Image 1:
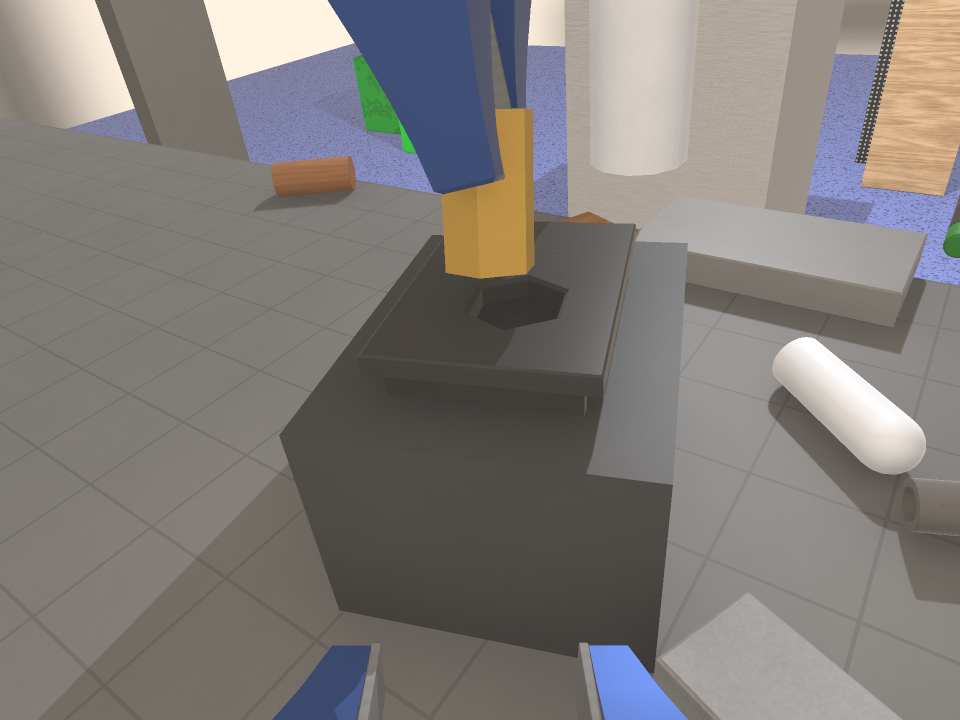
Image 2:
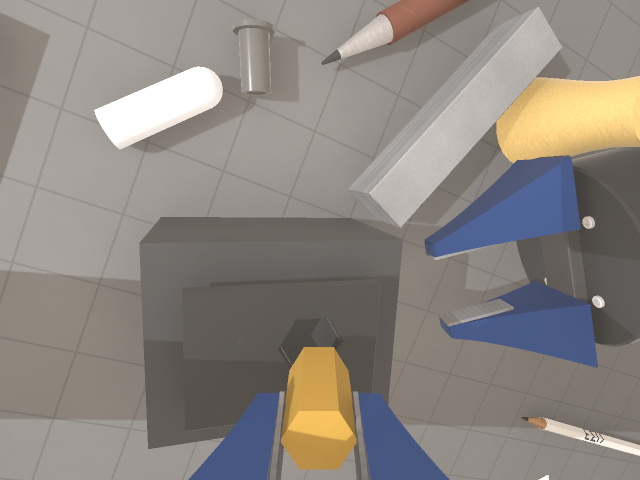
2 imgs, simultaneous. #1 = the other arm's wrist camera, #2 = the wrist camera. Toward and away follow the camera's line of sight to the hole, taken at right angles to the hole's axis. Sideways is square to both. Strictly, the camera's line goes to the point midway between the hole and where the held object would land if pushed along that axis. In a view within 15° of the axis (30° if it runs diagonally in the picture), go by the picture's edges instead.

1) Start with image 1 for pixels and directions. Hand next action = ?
Swing the grasped piece's back end 3° to the left and 16° toward the viewer, pivoting on its tip. Turn it 3° clockwise, as seen from its back end. Shift the grasped piece 4.8 mm to the right and 0.8 mm toward the viewer. Then push it straight in.

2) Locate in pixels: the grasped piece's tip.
(490, 268)

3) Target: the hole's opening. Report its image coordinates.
(517, 300)

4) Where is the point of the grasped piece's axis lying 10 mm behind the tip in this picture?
(489, 217)

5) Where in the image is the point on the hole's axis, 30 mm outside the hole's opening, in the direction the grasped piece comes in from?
(507, 154)

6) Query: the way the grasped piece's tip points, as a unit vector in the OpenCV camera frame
[0.03, 0.94, 0.33]

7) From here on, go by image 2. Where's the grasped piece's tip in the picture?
(318, 370)

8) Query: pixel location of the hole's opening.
(311, 345)

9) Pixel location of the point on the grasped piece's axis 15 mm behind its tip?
(318, 401)

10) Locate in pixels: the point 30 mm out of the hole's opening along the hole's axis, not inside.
(342, 401)

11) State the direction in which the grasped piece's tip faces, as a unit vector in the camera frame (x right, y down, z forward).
[0.00, -0.20, 0.98]

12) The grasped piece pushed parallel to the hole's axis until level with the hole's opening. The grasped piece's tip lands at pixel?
(312, 358)

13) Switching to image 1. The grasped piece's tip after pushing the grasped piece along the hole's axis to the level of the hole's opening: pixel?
(493, 300)
